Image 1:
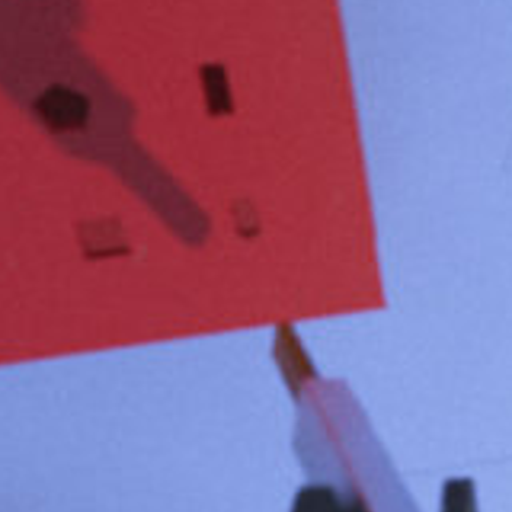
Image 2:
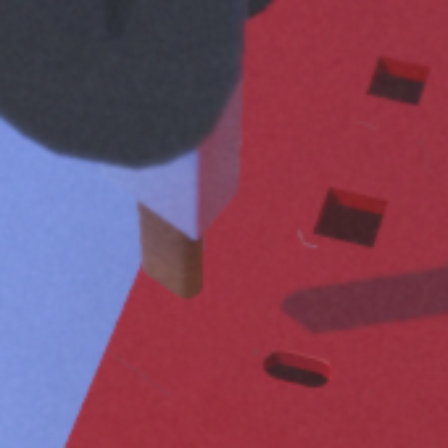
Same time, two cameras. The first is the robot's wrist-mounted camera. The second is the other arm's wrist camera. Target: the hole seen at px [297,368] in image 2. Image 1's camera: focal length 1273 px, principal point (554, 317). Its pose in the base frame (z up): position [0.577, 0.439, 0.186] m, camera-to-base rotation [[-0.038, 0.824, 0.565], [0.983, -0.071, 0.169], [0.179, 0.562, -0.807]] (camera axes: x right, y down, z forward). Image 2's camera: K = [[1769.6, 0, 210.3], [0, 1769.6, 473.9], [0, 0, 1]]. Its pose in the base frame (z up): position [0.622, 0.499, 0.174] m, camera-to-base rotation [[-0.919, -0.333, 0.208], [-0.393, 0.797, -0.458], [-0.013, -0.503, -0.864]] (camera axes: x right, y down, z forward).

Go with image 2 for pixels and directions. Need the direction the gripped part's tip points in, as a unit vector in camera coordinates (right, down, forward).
[-0.01, 0.27, 0.96]
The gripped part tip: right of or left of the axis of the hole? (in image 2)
left
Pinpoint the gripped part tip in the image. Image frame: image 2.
(172, 274)
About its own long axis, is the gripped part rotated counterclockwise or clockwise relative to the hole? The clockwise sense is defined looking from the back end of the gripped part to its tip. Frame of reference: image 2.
clockwise
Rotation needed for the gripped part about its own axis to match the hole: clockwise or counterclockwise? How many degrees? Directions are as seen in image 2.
19.2° counterclockwise
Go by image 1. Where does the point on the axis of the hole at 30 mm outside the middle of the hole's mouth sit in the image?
(239, 389)
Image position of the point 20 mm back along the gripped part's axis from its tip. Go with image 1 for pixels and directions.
(331, 438)
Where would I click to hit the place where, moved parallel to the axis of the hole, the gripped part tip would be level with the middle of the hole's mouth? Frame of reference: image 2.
(177, 364)
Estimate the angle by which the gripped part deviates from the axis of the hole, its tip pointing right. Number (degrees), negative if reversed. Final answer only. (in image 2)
-1.3
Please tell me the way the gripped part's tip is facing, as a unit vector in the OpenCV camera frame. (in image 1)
[-0.40, -0.43, 0.81]
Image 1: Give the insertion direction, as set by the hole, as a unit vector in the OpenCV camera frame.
[-0.18, -0.56, 0.81]
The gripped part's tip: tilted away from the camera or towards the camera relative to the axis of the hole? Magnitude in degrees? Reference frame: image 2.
14.7° away
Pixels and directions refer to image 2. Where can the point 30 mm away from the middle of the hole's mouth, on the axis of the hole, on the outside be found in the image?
(312, 90)
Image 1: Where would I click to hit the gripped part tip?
(282, 340)
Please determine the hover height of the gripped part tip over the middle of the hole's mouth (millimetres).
11
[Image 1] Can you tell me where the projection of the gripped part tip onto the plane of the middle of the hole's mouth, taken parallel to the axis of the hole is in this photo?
(281, 282)
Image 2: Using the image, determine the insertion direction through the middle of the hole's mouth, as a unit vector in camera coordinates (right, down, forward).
[0.01, 0.50, 0.86]
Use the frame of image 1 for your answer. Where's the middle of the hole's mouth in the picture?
(245, 218)
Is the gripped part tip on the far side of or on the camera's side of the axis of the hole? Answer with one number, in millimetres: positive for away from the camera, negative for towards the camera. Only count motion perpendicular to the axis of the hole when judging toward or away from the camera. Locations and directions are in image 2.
0
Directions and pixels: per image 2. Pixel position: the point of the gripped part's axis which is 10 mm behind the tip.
(170, 215)
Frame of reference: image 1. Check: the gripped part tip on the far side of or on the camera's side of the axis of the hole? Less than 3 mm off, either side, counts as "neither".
far side
